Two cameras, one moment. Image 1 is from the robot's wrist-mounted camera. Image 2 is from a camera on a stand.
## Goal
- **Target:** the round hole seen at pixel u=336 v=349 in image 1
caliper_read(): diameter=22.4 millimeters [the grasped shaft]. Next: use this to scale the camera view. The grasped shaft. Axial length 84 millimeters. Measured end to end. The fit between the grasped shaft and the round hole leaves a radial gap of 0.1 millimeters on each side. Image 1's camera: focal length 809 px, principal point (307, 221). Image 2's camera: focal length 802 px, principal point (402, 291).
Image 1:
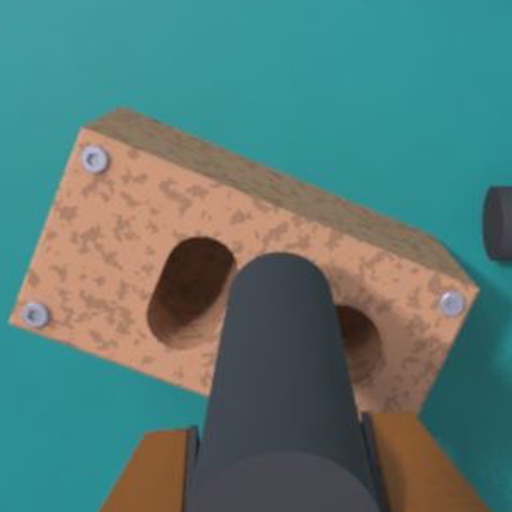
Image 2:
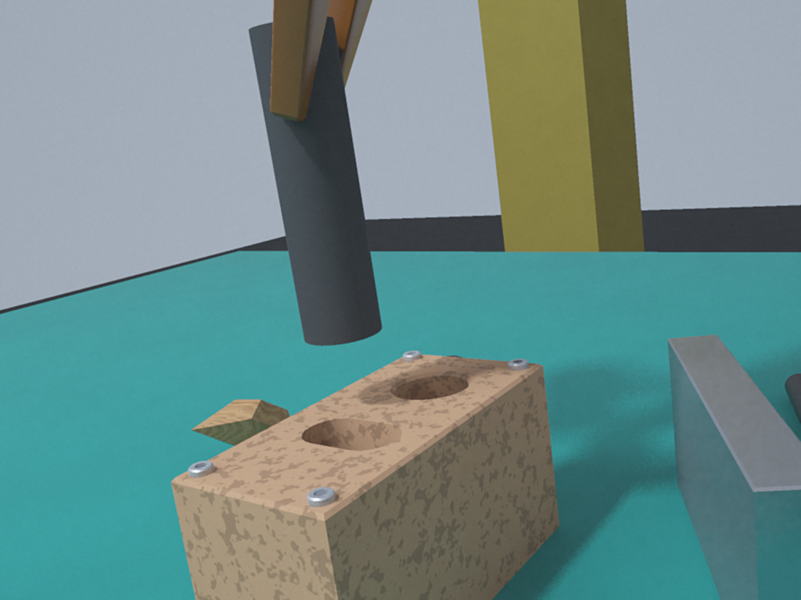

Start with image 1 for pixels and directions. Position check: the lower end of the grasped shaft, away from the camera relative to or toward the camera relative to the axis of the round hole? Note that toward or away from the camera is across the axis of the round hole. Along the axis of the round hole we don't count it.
Toward
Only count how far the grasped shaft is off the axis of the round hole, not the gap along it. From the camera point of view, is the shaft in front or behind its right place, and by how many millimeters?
In front, 21.9 mm
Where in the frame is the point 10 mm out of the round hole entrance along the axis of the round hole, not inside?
(340, 366)
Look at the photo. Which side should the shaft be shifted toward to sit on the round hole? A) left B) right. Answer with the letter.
B
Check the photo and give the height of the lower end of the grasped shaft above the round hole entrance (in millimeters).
21.9 mm
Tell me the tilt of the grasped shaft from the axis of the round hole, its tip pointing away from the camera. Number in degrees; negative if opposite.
+0.5
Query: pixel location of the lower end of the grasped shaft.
(280, 302)
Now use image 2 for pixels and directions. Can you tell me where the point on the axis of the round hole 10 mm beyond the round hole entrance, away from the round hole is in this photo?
(426, 353)
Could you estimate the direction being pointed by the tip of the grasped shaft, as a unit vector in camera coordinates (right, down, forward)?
[0.14, 0.96, 0.22]
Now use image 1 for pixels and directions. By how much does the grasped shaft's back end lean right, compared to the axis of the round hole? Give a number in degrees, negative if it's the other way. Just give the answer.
-0.9
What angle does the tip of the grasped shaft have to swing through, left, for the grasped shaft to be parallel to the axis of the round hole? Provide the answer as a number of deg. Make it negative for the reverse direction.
+0.9
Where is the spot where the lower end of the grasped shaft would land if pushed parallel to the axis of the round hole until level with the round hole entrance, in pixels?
(278, 272)
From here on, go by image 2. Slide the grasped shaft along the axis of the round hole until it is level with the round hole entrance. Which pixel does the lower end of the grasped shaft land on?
(354, 405)
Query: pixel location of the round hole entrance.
(431, 385)
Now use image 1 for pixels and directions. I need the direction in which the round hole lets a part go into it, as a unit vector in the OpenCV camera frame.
[-0.05, -0.23, 0.97]
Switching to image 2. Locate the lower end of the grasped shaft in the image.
(343, 333)
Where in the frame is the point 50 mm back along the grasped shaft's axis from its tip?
(313, 156)
